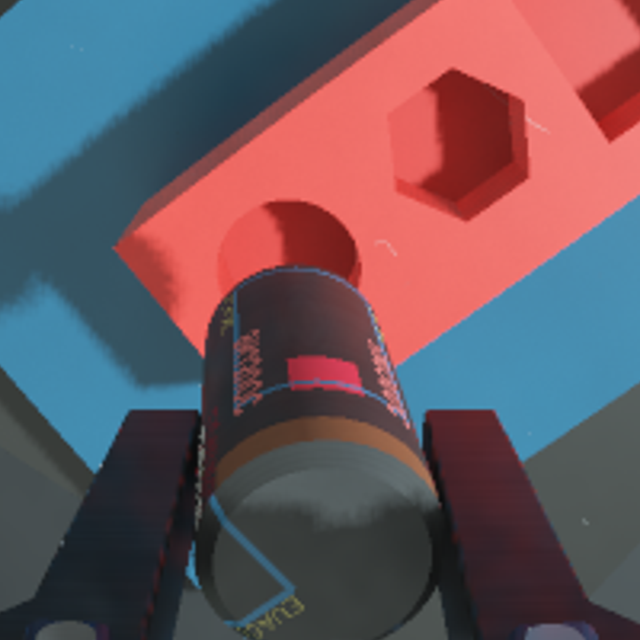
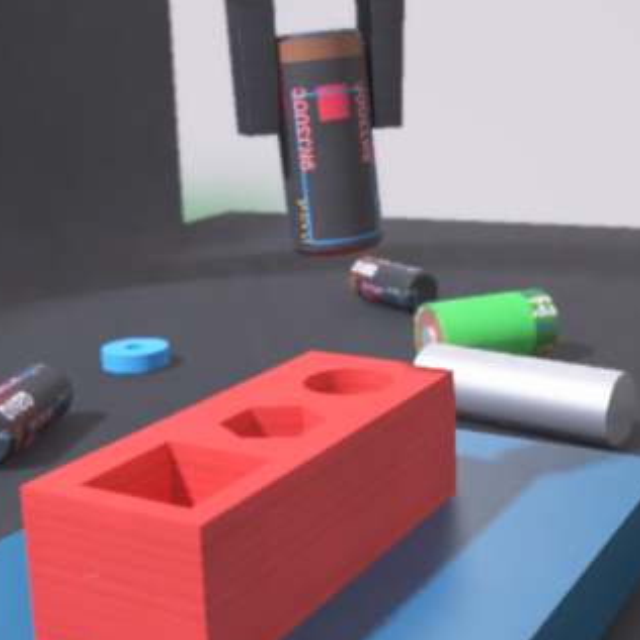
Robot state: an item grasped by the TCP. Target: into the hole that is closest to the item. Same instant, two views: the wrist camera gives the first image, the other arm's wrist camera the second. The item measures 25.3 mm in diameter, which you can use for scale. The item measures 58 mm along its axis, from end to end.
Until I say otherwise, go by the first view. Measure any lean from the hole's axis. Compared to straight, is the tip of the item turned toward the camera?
Yes
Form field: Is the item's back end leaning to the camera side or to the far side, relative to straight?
The back end leans 2° to the far side.
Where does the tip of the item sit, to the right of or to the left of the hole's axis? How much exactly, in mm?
Right, 1 mm
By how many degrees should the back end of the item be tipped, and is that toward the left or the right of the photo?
4°, toward the left.
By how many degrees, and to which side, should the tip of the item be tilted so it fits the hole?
4° to the right
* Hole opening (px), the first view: (288, 270)
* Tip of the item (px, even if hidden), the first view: (292, 343)
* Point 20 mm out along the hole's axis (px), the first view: (286, 304)
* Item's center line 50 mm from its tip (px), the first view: (317, 523)
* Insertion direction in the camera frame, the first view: [0.05, -0.34, 0.94]
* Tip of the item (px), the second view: (338, 248)
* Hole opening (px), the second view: (348, 381)
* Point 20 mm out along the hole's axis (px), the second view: (346, 311)
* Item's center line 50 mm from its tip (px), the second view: (316, 62)
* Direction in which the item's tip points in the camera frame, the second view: [0.11, 0.98, 0.18]
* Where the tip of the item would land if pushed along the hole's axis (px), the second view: (343, 381)
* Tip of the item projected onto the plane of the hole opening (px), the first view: (296, 273)
